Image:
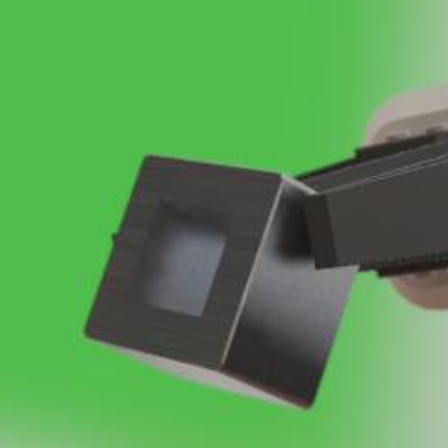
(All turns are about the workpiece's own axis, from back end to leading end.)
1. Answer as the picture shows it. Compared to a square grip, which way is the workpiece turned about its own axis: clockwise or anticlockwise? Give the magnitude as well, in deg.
clockwise, 16°
